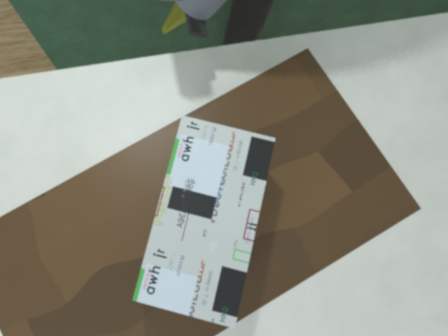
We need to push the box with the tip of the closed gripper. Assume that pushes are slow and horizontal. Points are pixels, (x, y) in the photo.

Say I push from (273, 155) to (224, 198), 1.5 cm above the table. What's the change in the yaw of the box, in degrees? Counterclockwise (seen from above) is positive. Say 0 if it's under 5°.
15
